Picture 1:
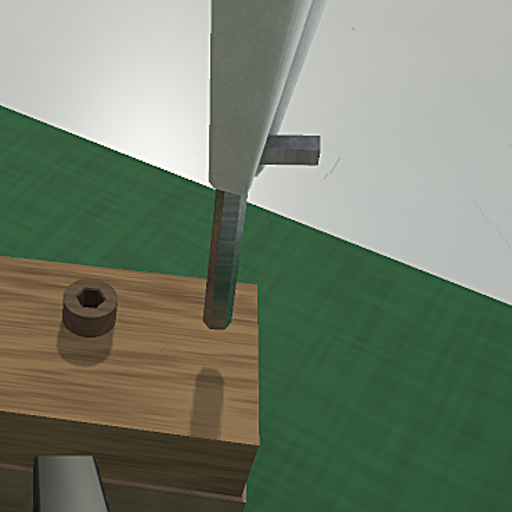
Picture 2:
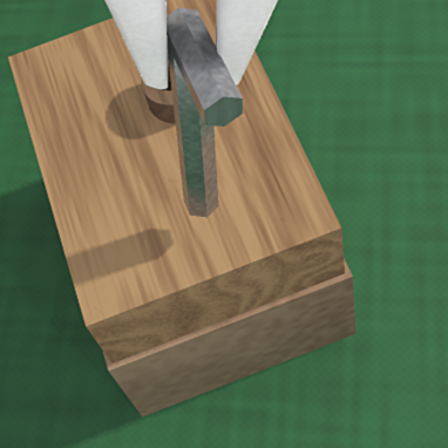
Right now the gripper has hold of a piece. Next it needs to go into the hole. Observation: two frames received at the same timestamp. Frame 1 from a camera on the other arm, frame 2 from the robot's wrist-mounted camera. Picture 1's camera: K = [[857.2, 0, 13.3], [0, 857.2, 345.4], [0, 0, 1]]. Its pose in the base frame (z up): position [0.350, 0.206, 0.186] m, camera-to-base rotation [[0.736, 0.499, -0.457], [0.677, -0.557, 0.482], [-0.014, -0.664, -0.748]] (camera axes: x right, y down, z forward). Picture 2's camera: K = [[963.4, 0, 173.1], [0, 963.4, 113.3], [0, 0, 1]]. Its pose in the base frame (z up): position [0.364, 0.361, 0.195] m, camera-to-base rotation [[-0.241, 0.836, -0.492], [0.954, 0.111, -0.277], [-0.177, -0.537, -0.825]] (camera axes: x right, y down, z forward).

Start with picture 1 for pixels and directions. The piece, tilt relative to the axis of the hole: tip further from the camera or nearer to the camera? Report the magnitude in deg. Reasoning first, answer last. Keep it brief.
If it were straight, the piece would be seen about 44° from end-on
It's seen about 52° from end-on
Its tail end leans 52 - 44 = 8° further from the camera, so its tip points nearer to the camera
Answer: nearer, 8 deg

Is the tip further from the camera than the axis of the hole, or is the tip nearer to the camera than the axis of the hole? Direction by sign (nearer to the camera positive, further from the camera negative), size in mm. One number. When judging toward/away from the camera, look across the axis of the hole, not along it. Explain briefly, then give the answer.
Picture 1: tip at (216,323), hole at (90,297)
Picture 2: tip at (201,204), hole at (172,77)
Let g be the gap along the axis, d the offset away from picture 1's camera, and s the offset to the right in picture 1
s ≈ 26.8 mm
In picture 1 it looks -3.5 mm out along the axis: 0.71 g + 0.7 d - 0.07 s = -3.5
In picture 2 it looks -1.8 mm across the axis (right is positive): 1.0 d + 0.03 s = -1.8
Solving: g = 0.3 mm, d = -2.6 mm
Answer: 2.6

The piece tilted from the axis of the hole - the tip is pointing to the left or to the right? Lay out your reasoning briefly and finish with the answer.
Tip at (216,323)
30 mm back along its center line: (231,196)
If it were straight, that would be at (243,209)
The difference has a component of 13.2 px to the left
At about 5.6 px/mm, that's 13.2 / 5.6 = 2.4 mm
Its tail end leans asin(2.4 / 30) = 5° that way, so its tip points to the right
Answer: right

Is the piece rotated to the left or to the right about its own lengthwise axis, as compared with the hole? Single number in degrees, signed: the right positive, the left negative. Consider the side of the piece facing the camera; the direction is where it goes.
1
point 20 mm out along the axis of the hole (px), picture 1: (95,226)
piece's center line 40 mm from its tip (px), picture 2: (187,34)
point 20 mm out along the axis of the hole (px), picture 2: (151,8)
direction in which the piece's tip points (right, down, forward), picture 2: [0.07, 0.64, 0.77]
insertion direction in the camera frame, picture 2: [0.18, 0.54, 0.82]
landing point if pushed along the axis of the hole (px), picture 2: (201,206)
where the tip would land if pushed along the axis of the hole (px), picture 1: (216,325)
